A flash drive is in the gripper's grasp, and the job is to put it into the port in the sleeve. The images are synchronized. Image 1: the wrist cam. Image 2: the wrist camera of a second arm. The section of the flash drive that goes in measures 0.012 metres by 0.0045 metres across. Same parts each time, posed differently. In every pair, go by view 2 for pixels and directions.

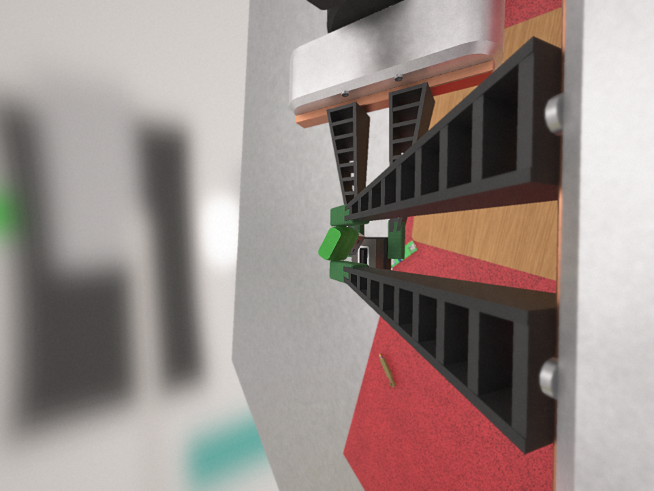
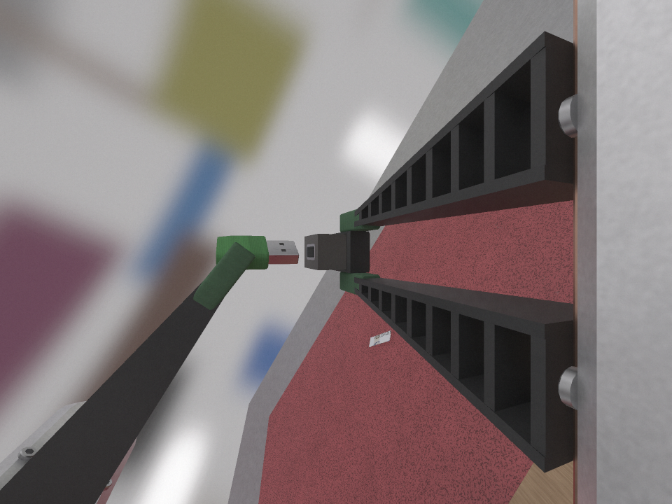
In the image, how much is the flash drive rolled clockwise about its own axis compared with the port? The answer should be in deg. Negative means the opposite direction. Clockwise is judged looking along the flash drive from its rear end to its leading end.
30

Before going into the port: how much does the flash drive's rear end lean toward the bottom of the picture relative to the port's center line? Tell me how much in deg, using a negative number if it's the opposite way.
0

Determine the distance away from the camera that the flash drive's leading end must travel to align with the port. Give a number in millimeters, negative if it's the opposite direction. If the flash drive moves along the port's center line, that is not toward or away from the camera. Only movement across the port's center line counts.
8.4

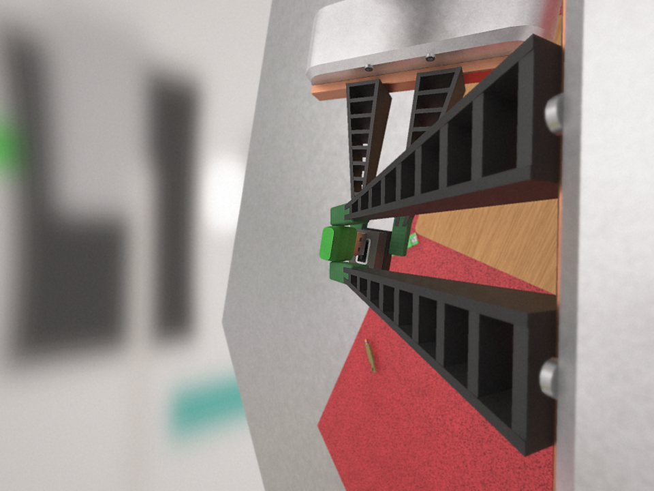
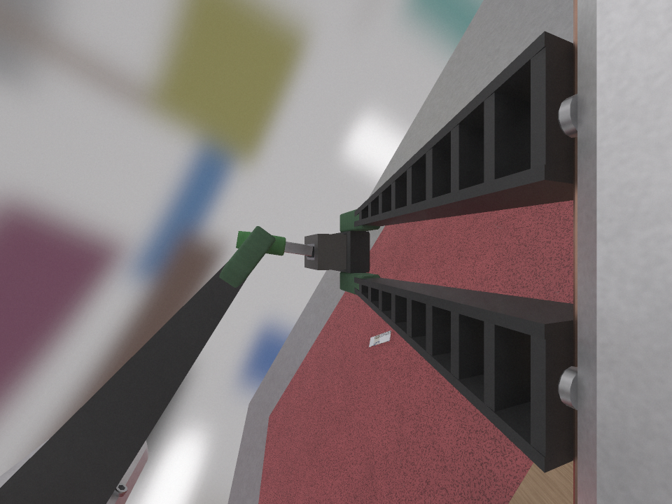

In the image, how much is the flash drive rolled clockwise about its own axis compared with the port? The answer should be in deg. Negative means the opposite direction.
2

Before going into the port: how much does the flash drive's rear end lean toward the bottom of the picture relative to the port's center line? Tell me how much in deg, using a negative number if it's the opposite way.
-9

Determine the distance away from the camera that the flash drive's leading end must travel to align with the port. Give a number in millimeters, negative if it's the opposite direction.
3.9

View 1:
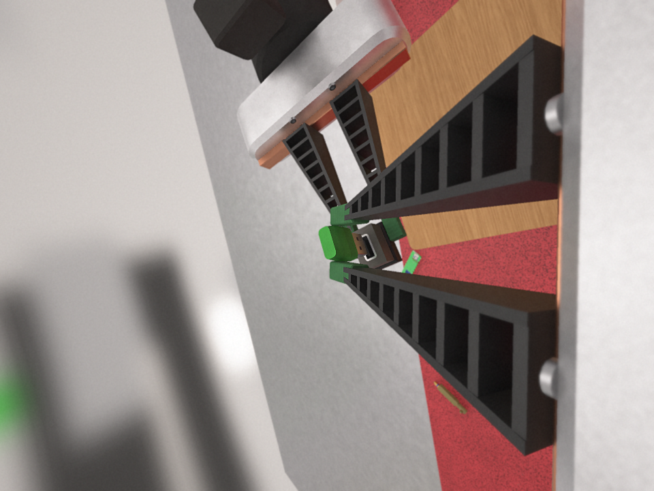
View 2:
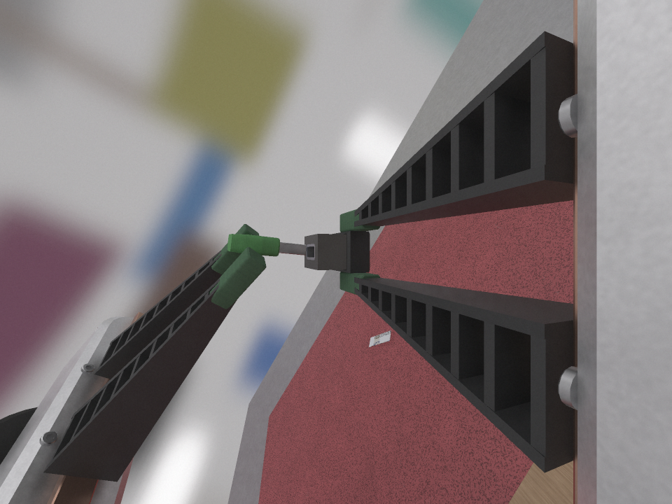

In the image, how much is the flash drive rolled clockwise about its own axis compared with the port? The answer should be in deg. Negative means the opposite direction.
2

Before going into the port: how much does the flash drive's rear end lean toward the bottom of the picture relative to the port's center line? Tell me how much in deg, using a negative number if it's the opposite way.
-5

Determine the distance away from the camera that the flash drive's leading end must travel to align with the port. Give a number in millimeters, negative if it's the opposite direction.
1.5

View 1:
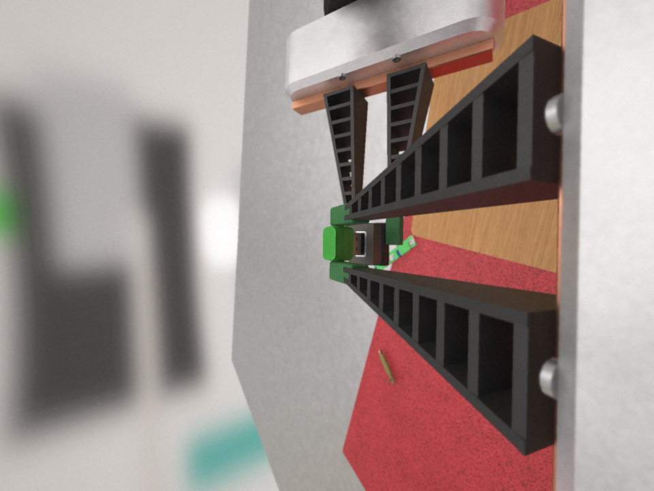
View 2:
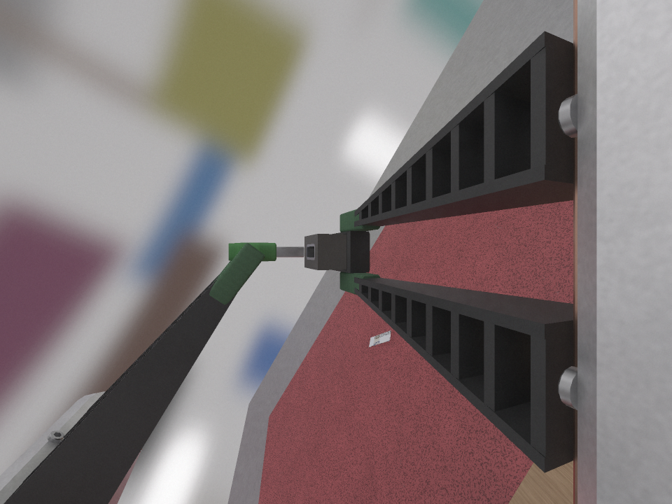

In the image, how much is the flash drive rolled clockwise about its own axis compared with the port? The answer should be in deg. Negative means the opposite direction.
0

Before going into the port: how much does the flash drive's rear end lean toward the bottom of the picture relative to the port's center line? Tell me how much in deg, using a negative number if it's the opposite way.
0

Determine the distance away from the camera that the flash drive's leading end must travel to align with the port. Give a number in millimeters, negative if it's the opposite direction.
0.0

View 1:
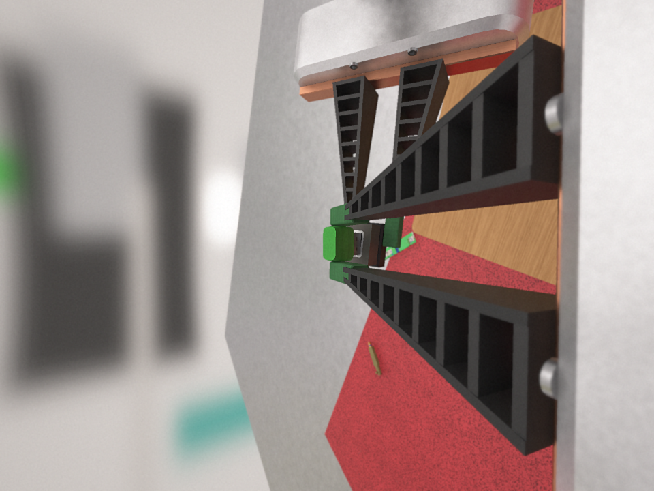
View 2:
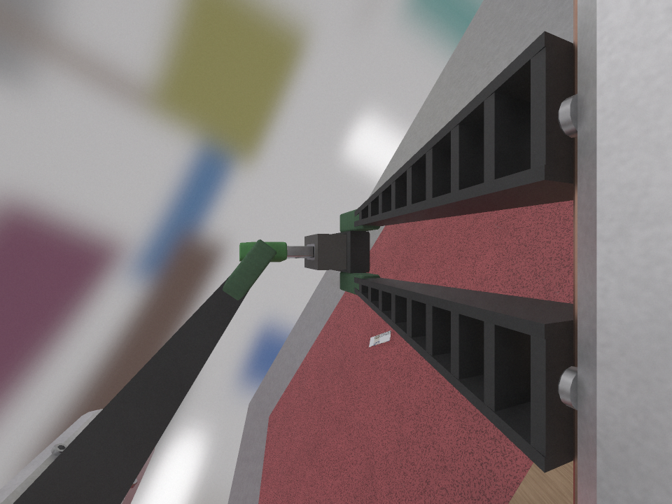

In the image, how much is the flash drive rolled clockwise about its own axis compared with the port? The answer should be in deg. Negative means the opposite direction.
-6

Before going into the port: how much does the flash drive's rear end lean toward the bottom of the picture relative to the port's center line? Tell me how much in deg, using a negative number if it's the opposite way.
0

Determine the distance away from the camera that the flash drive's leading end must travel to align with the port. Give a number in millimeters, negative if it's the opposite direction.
0.0

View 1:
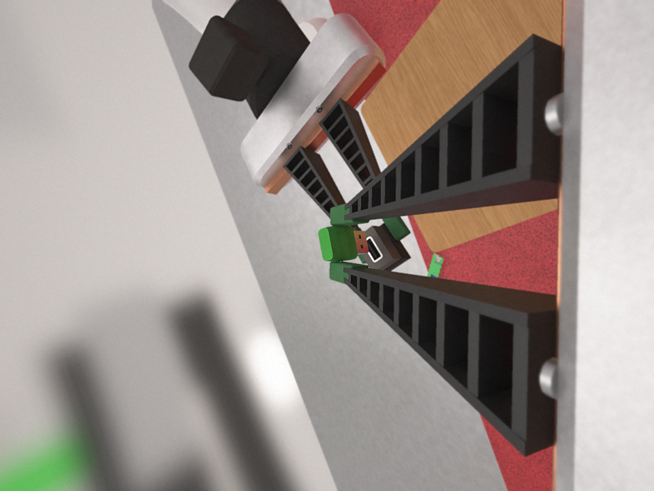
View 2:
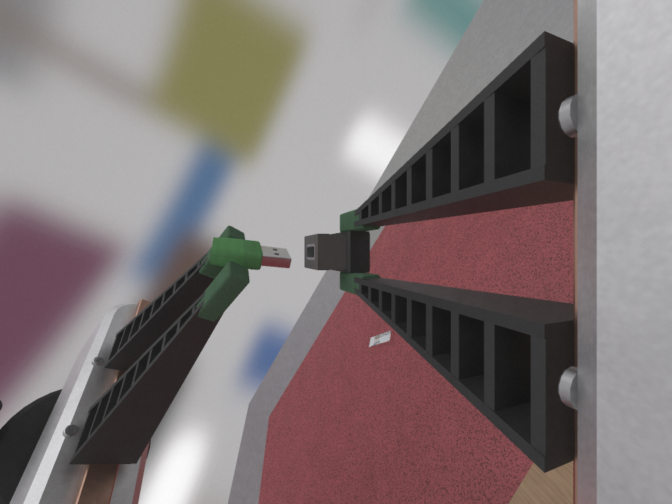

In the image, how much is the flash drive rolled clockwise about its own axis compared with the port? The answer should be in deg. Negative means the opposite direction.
21

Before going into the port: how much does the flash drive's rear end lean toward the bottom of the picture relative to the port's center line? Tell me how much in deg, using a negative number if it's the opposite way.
-6

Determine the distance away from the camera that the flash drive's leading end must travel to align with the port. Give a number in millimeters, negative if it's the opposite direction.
3.1
